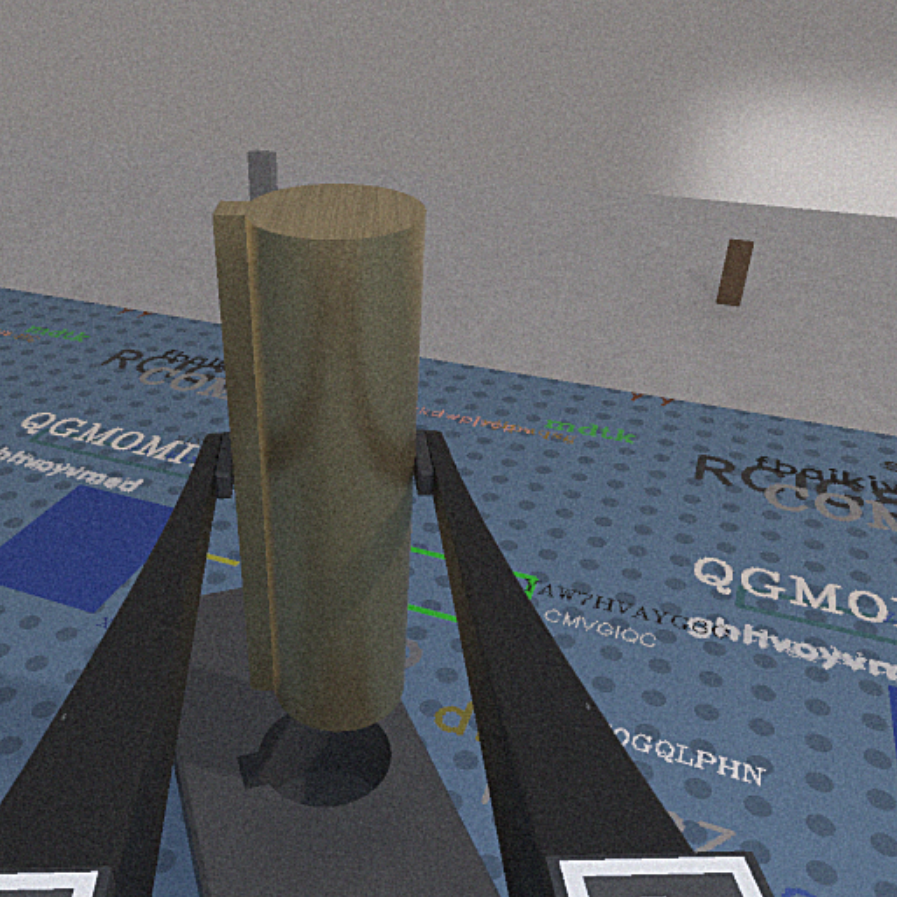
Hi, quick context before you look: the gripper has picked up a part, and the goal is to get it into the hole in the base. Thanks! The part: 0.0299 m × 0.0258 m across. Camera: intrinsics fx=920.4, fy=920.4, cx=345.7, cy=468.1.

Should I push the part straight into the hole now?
Not yet. Tilt the part's rear end 2 deg away from the camera, pivoting on its leading end. Turn it 20 deg counterclockwise, as seen from its rear end. Shift the part 3 mm left and 2 mm away from the camera. Then slide it straight in.
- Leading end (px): (338, 680)
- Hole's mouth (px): (325, 752)
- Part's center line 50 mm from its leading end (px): (337, 467)
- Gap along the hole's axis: 22 mm
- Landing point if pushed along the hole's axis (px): (339, 759)
